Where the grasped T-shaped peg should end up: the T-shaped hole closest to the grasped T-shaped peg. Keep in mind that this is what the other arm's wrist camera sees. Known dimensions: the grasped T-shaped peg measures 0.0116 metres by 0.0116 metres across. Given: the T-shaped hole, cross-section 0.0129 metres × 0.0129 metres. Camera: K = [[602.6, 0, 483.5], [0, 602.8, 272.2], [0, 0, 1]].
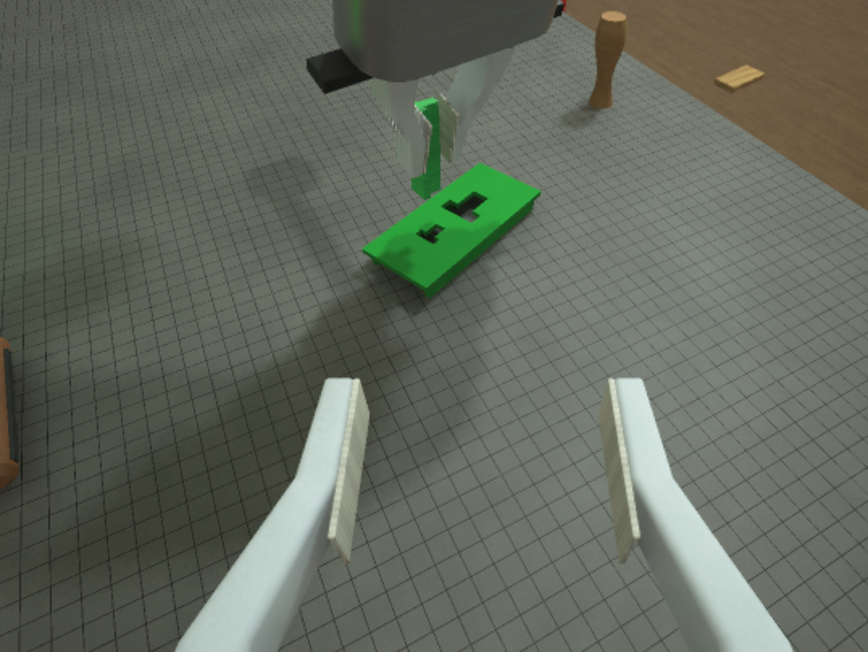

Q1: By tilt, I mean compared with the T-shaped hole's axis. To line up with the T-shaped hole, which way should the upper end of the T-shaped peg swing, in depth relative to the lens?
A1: Toward the lens
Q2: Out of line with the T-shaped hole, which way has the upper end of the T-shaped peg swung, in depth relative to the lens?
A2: Away from the lens
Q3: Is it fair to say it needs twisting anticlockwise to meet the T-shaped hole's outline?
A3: Yes
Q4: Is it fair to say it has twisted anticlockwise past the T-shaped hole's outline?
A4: No
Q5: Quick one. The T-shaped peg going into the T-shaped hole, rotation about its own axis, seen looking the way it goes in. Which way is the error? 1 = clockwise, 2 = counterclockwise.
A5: 1
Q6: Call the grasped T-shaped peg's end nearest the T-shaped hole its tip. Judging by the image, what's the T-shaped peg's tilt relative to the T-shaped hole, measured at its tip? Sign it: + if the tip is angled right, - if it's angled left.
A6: -2°
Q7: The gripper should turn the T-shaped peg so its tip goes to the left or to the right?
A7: So the tip goes to the right.
